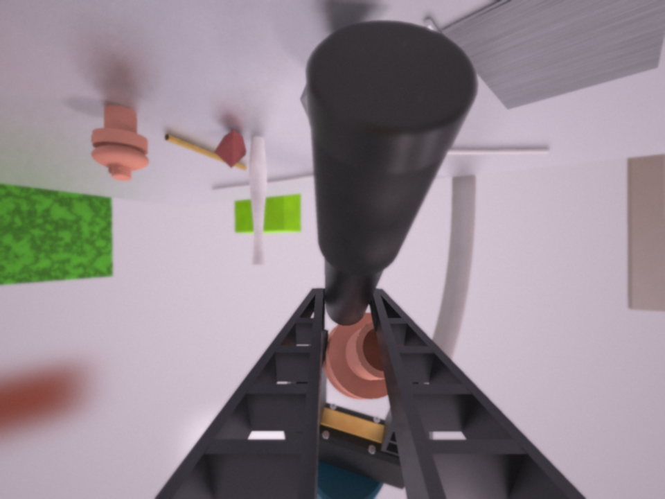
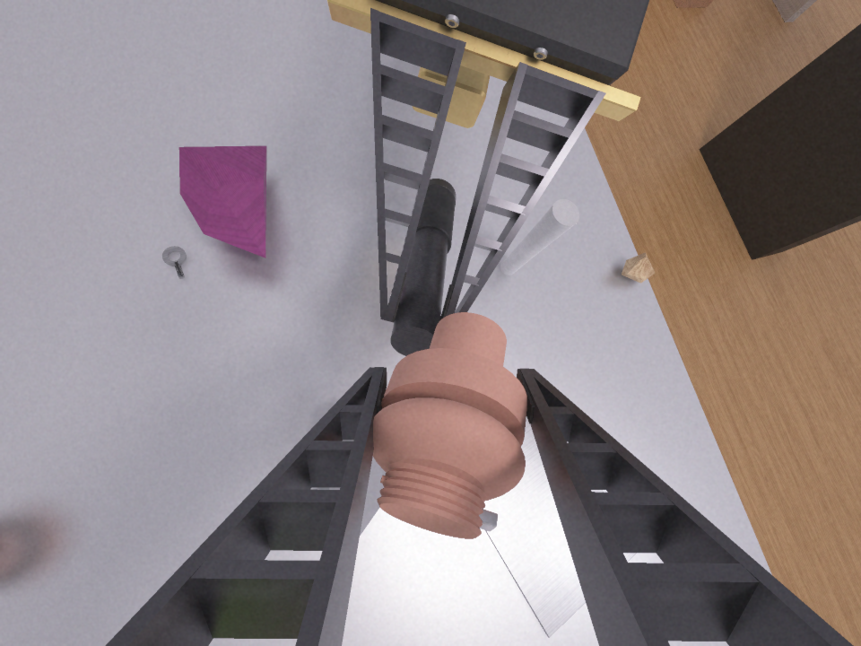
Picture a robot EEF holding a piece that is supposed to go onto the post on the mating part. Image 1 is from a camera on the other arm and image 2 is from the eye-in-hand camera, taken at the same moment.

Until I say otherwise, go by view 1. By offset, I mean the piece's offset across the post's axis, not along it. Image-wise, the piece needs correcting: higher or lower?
Higher
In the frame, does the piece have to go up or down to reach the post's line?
It has to go up in the frame.
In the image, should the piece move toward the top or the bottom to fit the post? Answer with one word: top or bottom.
top
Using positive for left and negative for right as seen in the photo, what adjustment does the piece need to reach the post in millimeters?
+17.2 mm
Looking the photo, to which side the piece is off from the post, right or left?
Right
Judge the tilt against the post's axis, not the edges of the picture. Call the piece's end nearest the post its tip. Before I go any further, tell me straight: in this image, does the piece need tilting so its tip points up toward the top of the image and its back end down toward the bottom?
Yes
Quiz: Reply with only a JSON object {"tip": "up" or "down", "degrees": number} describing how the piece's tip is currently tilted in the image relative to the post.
{"tip": "down", "degrees": 1.8}
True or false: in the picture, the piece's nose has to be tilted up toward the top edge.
True
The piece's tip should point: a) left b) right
a
